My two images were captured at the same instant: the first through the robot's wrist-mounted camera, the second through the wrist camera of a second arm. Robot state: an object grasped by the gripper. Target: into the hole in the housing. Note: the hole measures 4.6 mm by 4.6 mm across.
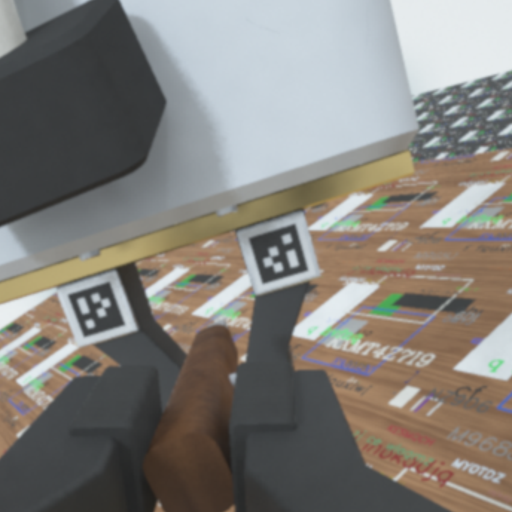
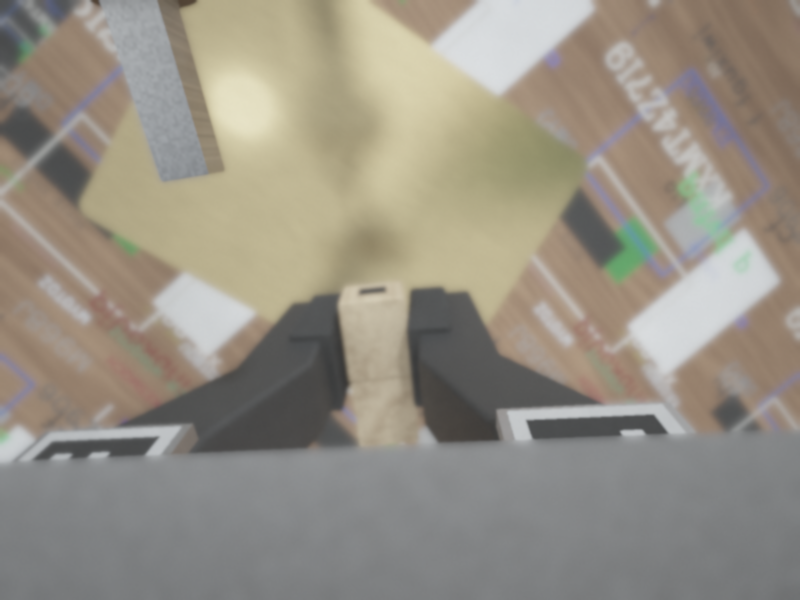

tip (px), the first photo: [219, 330]
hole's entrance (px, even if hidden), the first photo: [235, 431]
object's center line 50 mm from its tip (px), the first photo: [202, 416]
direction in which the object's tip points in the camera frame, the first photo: [0.02, -0.32, 0.95]
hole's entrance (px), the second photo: [372, 290]
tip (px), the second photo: [195, 177]
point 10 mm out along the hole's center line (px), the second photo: [365, 234]
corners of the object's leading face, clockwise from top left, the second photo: [161, 182], [182, 179], [226, 171], [209, 174]
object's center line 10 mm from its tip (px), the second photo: [155, 46]
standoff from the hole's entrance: 20.9 mm
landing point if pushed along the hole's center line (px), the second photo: [243, 391]
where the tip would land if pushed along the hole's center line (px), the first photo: [225, 302]

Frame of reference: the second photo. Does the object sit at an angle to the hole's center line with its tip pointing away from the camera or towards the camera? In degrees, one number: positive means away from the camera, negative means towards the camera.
3.1

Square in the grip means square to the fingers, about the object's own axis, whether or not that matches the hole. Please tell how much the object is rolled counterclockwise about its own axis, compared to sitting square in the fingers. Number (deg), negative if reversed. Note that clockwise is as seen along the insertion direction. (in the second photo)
19.6

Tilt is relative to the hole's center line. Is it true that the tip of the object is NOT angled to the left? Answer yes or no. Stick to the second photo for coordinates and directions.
yes

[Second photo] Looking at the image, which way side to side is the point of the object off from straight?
Right

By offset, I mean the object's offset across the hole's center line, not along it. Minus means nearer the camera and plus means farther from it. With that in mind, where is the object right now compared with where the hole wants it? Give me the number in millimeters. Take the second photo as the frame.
-31.6 mm

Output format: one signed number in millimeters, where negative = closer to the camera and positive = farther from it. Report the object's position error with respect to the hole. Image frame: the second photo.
-31.6

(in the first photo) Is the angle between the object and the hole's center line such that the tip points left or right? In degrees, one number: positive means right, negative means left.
-0.8
